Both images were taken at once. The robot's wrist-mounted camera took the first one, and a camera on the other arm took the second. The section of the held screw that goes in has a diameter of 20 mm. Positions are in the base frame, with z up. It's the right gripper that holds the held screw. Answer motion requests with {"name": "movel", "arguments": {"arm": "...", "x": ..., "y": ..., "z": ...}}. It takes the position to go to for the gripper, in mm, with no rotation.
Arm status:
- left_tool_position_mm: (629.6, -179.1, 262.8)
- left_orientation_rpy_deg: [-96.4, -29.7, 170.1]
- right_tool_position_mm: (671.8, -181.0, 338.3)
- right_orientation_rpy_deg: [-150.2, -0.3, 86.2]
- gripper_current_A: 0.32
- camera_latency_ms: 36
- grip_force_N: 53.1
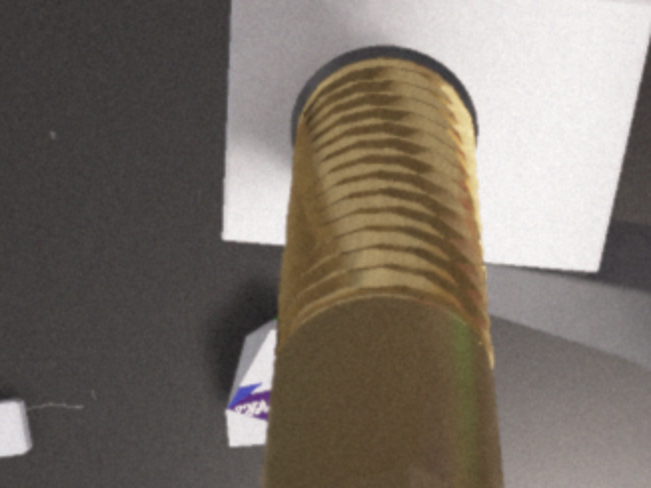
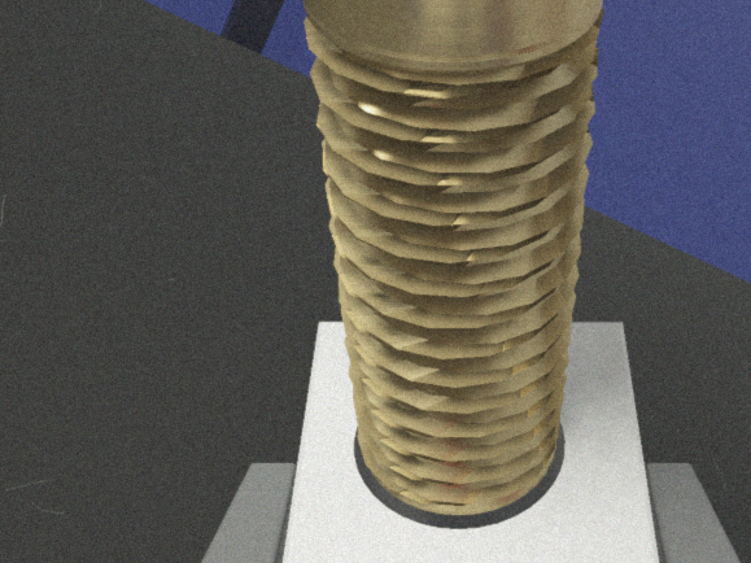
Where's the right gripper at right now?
(671.8, -181.0, 338.3)

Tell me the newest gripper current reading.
0.32 A
